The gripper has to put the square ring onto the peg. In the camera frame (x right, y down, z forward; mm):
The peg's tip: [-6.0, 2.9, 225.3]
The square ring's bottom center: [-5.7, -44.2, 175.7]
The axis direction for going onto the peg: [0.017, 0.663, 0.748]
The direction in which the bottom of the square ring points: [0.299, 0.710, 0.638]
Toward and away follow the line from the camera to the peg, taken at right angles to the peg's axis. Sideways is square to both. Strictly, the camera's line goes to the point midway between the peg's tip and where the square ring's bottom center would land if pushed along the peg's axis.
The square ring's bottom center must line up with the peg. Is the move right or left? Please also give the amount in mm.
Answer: Left, 1.6 mm
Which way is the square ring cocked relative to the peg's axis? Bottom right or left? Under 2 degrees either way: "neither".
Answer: Right
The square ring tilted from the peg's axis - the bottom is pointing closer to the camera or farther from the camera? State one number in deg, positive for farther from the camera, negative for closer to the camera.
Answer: -7.4
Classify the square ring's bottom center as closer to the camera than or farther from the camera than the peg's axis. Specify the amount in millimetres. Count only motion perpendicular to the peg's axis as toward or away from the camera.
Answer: Farther, 2.2 mm
